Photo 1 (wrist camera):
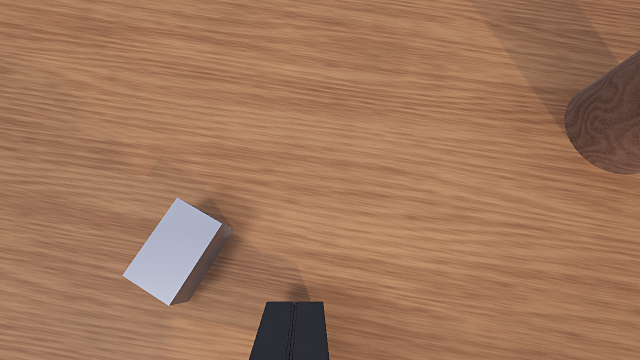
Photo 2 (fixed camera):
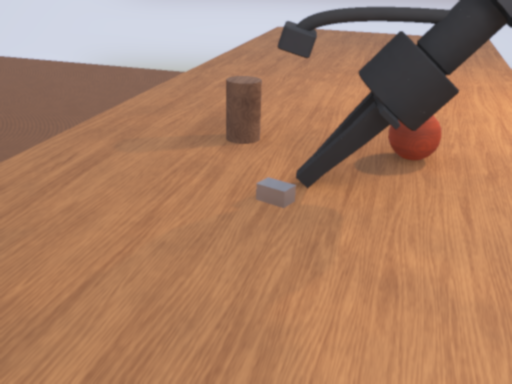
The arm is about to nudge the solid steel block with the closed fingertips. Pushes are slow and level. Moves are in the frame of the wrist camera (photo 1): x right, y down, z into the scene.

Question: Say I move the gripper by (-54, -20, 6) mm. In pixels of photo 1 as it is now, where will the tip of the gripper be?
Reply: (164, 262)

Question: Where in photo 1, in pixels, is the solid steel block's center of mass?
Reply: (183, 250)

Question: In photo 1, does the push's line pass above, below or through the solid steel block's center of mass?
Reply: Below it

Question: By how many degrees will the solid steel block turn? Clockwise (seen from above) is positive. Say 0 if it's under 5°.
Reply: 58

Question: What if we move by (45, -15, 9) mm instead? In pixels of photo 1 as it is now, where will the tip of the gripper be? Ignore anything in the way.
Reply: (404, 272)

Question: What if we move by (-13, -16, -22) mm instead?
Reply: (249, 298)
